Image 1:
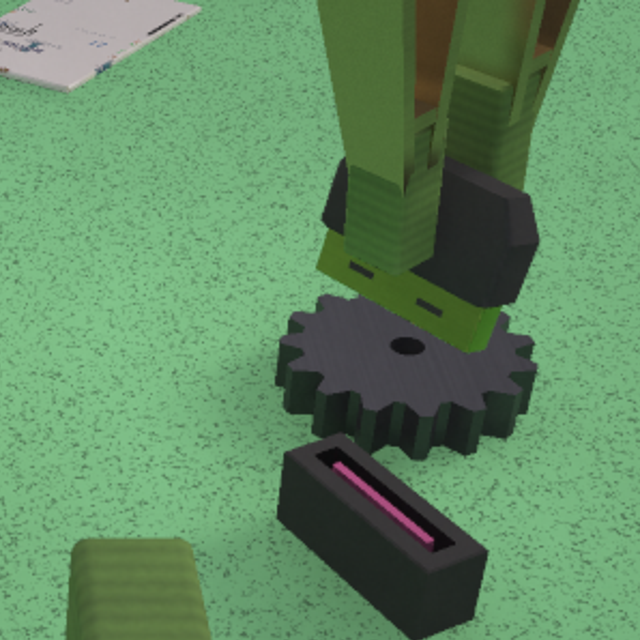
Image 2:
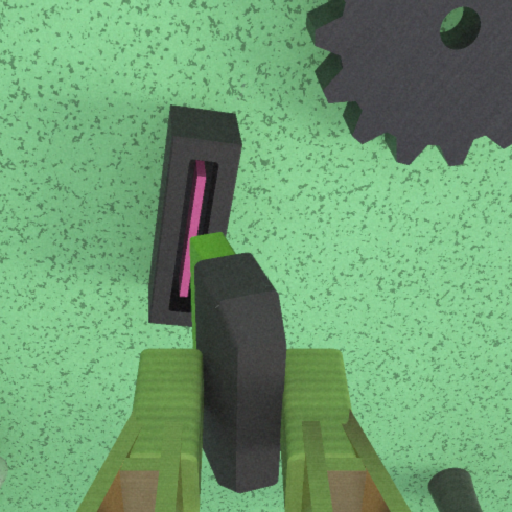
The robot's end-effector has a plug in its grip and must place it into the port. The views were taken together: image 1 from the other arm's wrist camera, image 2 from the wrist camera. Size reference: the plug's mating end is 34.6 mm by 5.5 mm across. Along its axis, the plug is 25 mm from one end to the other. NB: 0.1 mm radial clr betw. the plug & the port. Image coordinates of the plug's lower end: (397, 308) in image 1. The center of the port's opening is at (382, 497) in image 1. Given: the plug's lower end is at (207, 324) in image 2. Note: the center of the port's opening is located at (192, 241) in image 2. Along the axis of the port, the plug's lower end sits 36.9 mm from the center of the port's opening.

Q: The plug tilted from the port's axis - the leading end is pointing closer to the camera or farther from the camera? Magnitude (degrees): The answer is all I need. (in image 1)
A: 10 degrees closer
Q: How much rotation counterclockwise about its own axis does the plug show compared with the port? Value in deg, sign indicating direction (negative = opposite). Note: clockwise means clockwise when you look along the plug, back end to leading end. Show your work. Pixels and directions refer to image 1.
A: Across its leading end, its midline runs from (323, 267) to (476, 352)
Matched to the port, that would run from (335, 266) to (464, 353)
So it's rolled about 10° counterclockwise
Final answer: 10
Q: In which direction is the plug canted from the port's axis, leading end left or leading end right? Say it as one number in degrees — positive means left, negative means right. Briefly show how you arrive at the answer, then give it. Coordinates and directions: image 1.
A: Leading end at (397, 308)
20 mm back along its center line: (438, 195)
If it were straight, that would be at (415, 199)
The difference has a component of 22.2 px right
At about 6.32 px/mm, that's 22.2 / 6.32 = 3.5 mm
Its back end leans asin(3.5 / 20) = 10° that way, so its leading end points left
Final answer: 10
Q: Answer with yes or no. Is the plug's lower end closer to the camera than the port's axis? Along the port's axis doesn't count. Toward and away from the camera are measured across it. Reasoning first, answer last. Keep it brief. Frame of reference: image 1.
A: Image 1: leading end at (397, 308), port at (382, 497)
Image 2: leading end at (207, 324), port at (192, 241)
Let g be the gap along the axis, d the offset away from image 1's camera, and s the offset to the right in image 1
s ≈ -3.0 mm
In image 1 it looks 32.2 mm out along the axis: 0.81 g + 0.58 d = 32.2
In image 2 it looks 13.8 mm out along the axis: 0.48 g - 0.5 d + 0.72 s = 13.8
Solving: g = 37.1 mm, d = 3.7 mm
Final answer: no
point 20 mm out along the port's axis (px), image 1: (398, 406)
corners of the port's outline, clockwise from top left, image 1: (313, 454), (337, 446), (457, 543), (431, 553)
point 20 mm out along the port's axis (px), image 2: (196, 294)
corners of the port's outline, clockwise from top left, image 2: (189, 158), (219, 162), (194, 313), (168, 310)
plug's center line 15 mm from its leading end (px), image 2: (236, 379)
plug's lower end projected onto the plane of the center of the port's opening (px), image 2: (197, 220)
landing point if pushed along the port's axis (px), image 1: (368, 483)
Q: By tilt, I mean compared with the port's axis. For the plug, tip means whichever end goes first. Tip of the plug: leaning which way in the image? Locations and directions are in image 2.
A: Left
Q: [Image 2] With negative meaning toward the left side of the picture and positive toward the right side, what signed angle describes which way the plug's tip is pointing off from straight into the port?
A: -14°
